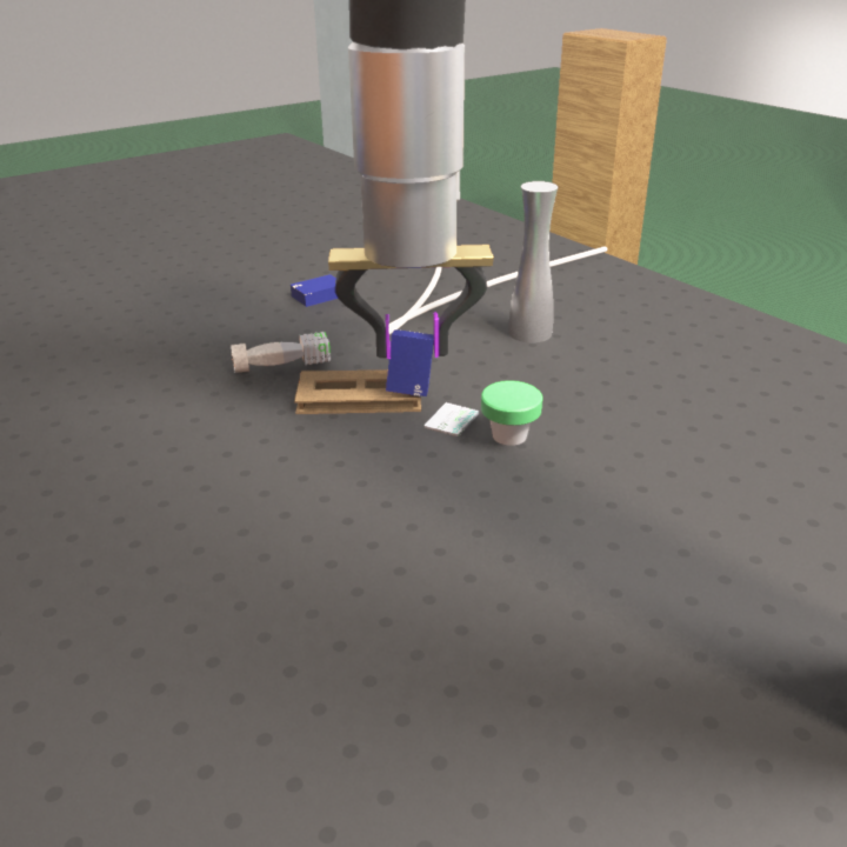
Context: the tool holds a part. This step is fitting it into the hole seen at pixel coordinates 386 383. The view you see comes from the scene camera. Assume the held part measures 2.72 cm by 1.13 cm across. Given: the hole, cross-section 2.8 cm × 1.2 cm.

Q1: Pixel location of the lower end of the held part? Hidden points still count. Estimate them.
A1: [407, 390]
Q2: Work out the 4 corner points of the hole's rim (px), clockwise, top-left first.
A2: [366, 379], [407, 378], [407, 387], [365, 388]
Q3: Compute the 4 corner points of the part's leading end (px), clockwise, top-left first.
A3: [388, 385], [428, 390], [426, 396], [385, 391]
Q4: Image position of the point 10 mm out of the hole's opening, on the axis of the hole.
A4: [386, 370]
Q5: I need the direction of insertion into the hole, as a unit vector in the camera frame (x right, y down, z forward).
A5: [0.01, 0.85, 0.52]
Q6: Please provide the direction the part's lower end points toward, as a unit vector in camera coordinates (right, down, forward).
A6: [-0.11, 0.91, 0.41]
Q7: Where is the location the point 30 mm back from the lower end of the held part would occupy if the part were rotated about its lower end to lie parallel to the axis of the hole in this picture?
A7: [406, 350]
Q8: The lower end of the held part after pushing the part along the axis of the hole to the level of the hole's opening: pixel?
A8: [407, 393]
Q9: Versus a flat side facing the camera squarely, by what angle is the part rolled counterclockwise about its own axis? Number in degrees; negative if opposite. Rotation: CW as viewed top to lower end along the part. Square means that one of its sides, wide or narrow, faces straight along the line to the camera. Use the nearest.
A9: -3.8
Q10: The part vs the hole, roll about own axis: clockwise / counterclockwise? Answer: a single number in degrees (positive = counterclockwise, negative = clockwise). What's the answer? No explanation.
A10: -6.9
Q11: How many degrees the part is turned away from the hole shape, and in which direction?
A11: 6.9° clockwise
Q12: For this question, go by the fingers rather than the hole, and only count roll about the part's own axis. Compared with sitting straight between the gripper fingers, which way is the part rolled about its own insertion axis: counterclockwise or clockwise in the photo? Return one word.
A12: clockwise
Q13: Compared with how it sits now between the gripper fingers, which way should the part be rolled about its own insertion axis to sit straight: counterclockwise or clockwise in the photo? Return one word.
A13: counterclockwise
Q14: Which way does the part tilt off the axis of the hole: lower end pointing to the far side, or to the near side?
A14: Near side
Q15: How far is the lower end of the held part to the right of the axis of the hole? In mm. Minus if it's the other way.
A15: +13.7
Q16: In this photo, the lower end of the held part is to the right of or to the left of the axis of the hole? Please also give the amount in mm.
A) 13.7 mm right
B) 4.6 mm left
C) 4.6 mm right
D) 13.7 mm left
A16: A
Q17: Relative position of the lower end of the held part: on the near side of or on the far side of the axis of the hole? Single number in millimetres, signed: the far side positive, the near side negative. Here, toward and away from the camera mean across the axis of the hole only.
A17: -15.4
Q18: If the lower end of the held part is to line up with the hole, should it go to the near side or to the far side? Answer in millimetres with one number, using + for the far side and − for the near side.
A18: +15.4
